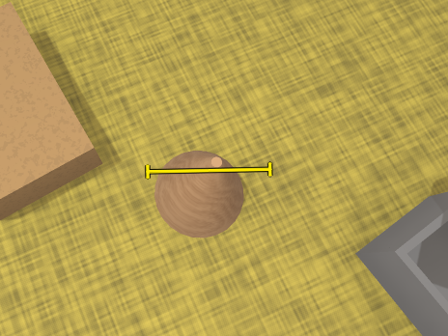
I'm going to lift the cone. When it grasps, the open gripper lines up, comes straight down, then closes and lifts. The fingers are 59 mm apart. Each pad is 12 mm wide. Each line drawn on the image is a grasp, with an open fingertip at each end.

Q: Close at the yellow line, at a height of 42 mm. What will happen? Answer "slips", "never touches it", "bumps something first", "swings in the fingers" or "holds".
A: holds
